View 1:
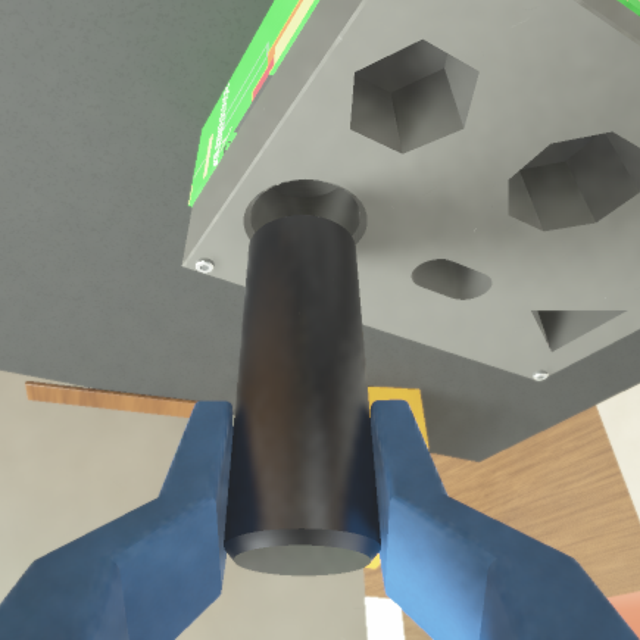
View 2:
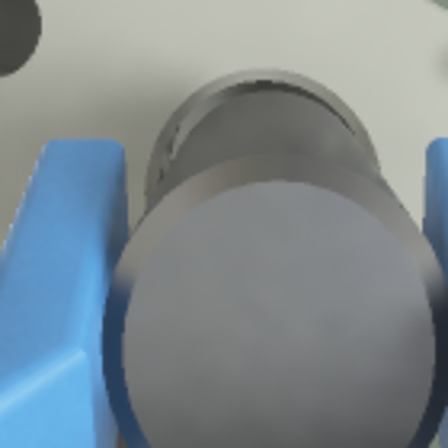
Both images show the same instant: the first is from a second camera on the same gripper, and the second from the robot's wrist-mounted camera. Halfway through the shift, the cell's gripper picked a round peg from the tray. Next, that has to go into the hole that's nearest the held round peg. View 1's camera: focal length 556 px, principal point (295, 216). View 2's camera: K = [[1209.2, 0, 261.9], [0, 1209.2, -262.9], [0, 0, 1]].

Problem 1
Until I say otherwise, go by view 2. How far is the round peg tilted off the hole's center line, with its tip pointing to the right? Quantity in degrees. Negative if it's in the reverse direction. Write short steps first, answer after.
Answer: Tip at (270, 197)
50 mm back along its center line: (275, 277)
If it were straight, that would be at (272, 277)
The difference has a component of 2.6 px to the right
At about 10.03 px/mm, that's 2.6 / 10.03 = 0.3 mm
Its back end leans asin(0.3 / 50) = 0° that way
=> 0

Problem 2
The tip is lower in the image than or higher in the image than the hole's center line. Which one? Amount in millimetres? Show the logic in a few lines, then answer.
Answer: Tip at (270, 197), hole at (263, 191)
Gap along the axis ≈ 7.6 mm
Pushed straight in, it lands at (270, 188)
Its miss has a component of 2.7 px toward the top of the picture
Scale that way ≈ 7.23 px/mm
Offset = 2.7 / 7.23 = 0.4 mm
=> higher, 0.4 mm
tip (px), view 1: (302, 245)
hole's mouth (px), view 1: (305, 224)
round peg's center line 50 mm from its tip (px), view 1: (302, 427)
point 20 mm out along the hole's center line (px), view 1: (306, 282)
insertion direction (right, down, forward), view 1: [0.00, -0.73, 0.68]
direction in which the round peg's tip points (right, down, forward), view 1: [0.01, -0.73, 0.68]
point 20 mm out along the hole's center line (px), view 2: (263, 215)
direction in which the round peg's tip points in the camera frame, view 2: [0.00, 0.21, 0.98]
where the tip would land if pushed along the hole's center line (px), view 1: (302, 225)

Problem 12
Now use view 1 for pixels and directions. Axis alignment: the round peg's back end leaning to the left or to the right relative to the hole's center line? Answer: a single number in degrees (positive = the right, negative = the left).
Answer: 0
